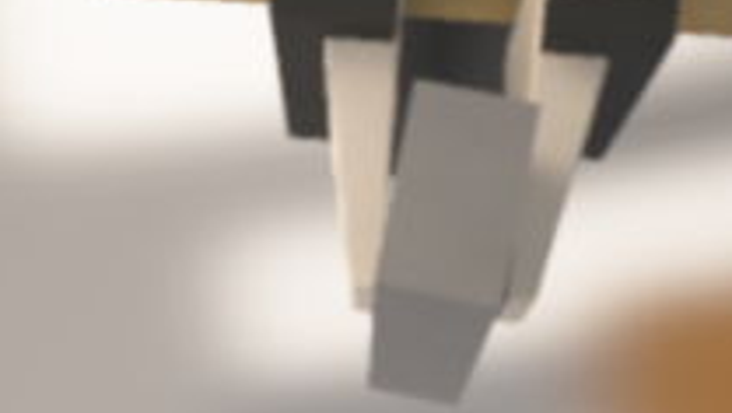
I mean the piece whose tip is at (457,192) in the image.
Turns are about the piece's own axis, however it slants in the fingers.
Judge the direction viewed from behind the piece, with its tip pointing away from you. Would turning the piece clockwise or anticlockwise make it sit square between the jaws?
clockwise

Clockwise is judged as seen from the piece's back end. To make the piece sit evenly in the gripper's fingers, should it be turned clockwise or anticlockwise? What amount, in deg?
clockwise, 7°

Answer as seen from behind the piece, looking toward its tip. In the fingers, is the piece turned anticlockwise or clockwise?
anticlockwise

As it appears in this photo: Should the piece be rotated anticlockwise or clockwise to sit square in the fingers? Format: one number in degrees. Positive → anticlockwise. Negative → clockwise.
7
